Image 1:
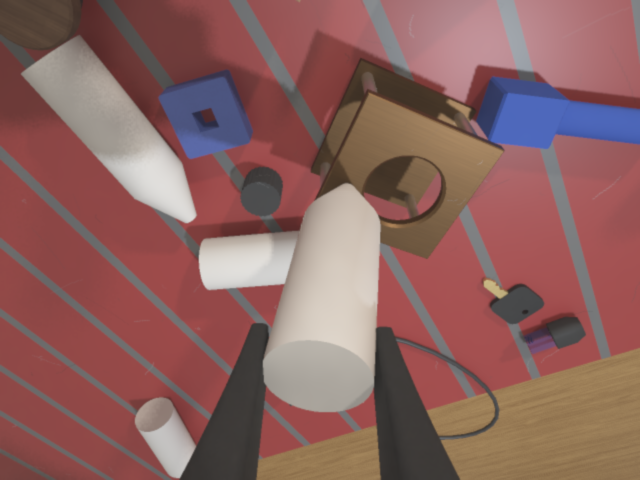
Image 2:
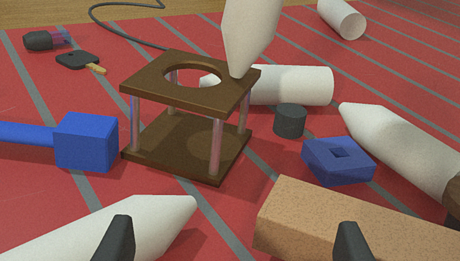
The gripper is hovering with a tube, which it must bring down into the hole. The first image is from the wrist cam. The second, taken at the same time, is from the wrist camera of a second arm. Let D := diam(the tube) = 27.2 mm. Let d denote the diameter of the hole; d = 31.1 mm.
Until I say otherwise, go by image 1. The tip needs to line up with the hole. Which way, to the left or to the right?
Right
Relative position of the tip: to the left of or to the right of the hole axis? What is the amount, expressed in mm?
21.6 mm left
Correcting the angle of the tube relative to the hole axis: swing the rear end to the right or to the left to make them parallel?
Right
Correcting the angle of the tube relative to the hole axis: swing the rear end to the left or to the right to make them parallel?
Right
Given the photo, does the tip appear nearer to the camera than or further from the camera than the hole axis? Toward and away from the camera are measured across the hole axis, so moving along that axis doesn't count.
Nearer
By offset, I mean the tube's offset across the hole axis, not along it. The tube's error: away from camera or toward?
Toward the camera.
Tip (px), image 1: [347, 191]
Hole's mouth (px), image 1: [403, 193]
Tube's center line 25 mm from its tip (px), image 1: [341, 227]
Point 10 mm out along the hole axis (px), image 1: [407, 207]
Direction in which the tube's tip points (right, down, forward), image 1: [0.13, -0.59, 0.80]
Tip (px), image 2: [236, 75]
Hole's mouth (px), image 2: [193, 73]
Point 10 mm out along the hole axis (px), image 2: [194, 55]
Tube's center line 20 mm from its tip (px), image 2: [245, 40]
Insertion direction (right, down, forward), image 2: [-0.11, 0.85, 0.52]
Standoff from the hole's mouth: 1.4 mm
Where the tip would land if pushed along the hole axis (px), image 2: [235, 77]
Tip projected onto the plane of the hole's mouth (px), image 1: [346, 189]
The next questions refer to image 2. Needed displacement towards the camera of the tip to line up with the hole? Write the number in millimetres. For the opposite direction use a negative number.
-0.6
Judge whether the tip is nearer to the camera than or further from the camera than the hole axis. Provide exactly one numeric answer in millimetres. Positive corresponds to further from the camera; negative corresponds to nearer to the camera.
-0.6
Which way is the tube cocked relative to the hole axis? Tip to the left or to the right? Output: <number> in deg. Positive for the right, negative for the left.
-7
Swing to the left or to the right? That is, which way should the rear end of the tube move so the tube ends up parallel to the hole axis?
Left
